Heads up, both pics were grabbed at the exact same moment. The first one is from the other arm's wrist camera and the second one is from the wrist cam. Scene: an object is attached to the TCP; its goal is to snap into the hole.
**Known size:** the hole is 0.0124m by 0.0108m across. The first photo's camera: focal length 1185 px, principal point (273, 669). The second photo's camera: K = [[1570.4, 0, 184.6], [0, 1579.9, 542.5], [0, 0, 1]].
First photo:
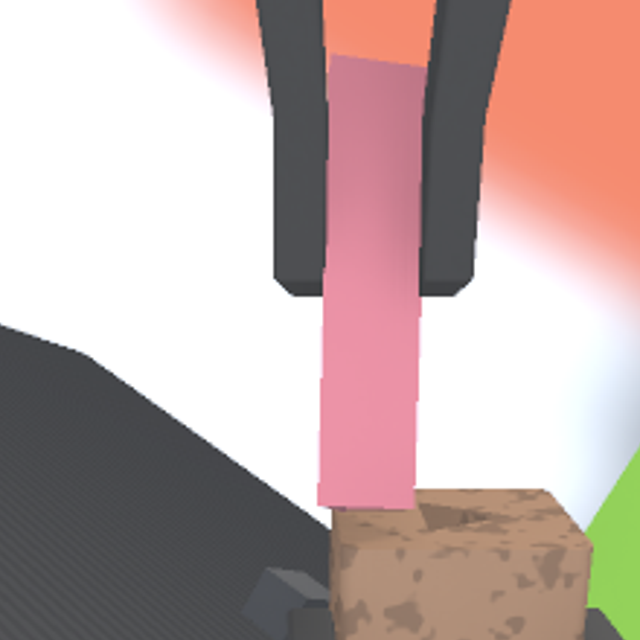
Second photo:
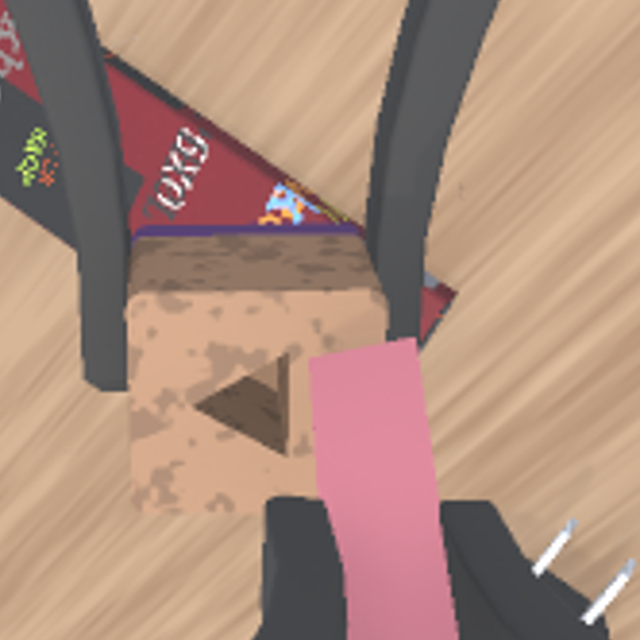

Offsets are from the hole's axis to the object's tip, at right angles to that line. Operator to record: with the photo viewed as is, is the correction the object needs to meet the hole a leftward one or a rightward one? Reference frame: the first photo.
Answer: Rightward
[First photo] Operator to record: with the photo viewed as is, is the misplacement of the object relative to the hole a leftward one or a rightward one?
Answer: Leftward
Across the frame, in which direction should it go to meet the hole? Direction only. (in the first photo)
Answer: right
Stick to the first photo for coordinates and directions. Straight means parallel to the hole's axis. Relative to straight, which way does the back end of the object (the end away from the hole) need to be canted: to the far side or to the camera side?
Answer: Camera side
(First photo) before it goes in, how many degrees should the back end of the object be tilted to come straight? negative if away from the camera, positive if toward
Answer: +19°
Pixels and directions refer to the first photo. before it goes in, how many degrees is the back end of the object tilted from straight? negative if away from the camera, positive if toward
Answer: -19°
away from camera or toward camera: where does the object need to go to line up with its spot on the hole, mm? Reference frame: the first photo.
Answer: away from camera, 5.9 mm
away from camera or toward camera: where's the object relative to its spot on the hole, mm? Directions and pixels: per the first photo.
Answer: toward camera, 5.9 mm
